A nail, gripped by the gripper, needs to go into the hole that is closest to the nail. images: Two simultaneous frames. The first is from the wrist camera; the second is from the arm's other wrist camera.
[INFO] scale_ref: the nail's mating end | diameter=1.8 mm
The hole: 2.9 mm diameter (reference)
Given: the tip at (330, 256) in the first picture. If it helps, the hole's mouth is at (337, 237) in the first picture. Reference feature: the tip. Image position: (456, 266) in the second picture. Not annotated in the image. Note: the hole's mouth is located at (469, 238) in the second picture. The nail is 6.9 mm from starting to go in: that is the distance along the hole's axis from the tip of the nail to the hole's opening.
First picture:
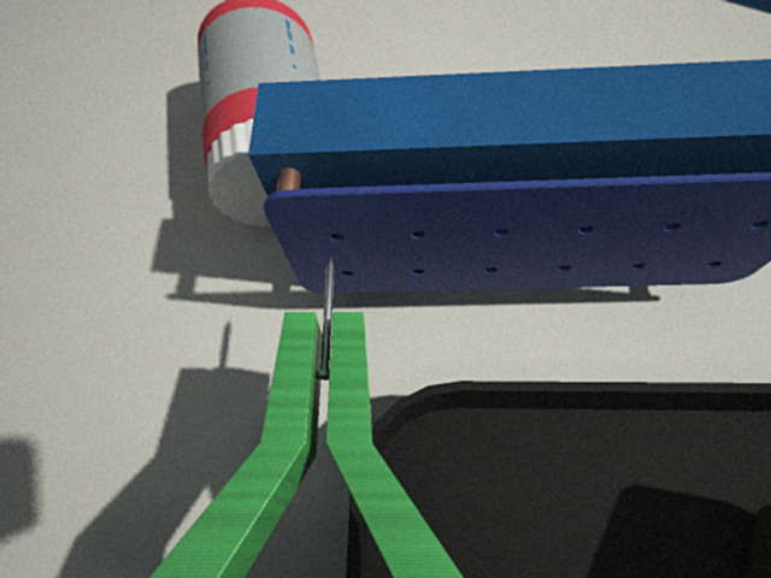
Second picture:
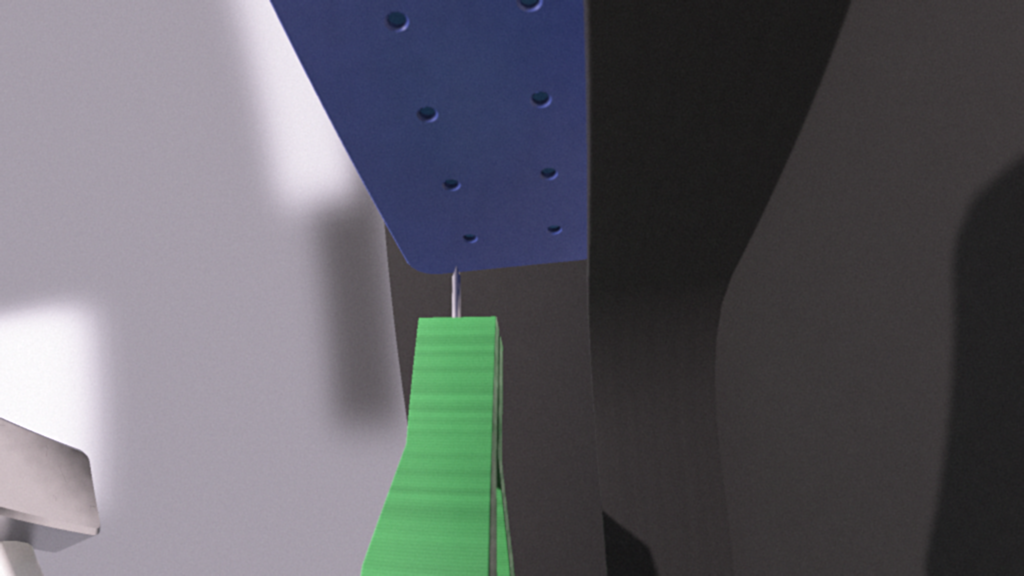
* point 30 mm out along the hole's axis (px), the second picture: (470, 358)
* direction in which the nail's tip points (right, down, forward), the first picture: [0.00, -0.91, 0.42]
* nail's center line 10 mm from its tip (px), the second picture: (456, 305)
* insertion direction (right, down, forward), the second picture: [-0.05, -0.88, 0.47]

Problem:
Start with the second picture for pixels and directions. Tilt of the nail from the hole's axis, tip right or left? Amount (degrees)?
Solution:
0.0°

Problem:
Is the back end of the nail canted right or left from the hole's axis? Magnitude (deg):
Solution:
0.0°
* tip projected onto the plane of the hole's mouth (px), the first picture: (332, 230)
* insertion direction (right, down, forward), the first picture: [0.00, -0.91, 0.42]

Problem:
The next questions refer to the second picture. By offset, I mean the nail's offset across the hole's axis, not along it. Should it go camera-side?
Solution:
Yes.

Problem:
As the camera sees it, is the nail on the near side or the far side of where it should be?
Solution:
the far side
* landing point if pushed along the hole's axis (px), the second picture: (457, 241)
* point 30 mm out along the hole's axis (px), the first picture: (331, 356)
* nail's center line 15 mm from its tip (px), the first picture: (327, 316)
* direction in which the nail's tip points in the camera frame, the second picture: [-0.05, -0.88, 0.47]
